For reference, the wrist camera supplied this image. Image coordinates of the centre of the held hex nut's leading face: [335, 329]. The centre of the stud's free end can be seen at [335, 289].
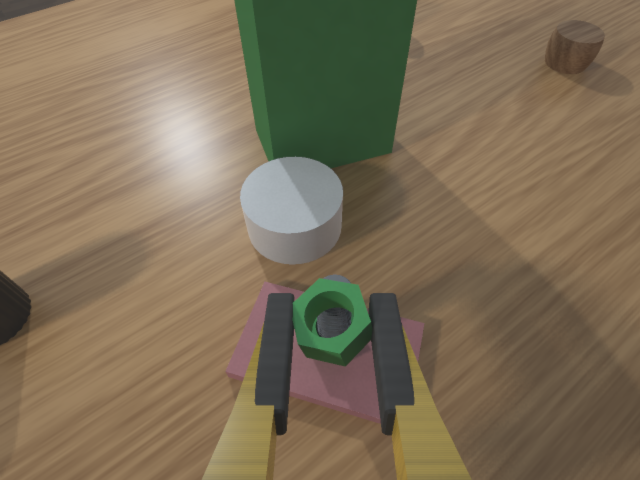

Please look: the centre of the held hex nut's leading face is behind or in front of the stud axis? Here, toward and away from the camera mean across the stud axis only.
In front
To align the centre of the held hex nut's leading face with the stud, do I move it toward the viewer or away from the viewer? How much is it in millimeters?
12.9 mm away
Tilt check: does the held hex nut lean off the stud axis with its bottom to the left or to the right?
Right
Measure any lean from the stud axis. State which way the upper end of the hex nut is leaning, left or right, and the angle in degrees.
Left, 10 degrees
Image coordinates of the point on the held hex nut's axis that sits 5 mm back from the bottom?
[331, 320]
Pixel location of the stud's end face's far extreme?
[335, 274]
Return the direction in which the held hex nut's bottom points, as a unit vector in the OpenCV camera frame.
[0.18, 0.57, 0.80]
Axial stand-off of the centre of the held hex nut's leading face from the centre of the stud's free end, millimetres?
4.7 mm
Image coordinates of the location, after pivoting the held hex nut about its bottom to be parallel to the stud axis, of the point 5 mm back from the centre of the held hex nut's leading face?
[335, 319]
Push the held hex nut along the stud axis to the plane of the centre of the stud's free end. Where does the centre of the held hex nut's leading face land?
[334, 337]
